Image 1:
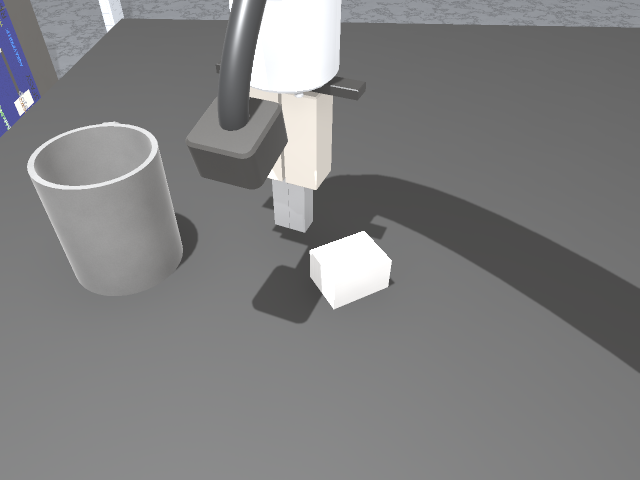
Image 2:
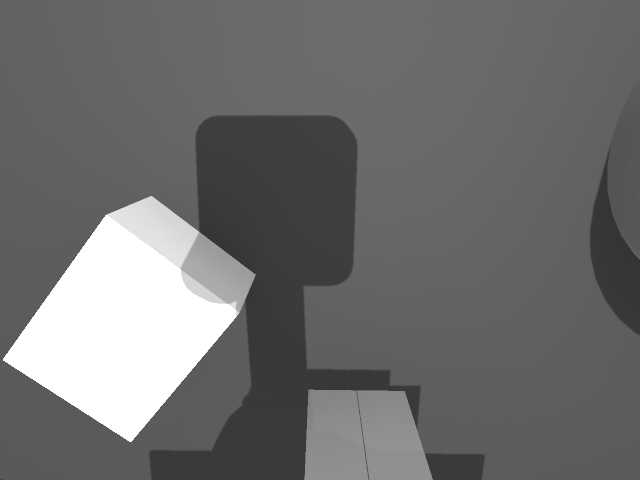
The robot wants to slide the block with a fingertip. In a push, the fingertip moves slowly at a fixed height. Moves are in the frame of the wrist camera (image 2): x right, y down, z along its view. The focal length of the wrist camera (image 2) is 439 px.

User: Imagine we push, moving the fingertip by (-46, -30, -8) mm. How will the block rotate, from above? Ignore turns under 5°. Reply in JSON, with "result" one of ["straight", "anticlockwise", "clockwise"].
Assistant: {"result": "anticlockwise"}

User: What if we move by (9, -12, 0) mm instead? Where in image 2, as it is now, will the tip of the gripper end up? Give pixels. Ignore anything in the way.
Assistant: (391, 361)

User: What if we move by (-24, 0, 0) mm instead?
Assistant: (260, 410)

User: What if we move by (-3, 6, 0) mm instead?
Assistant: (341, 433)
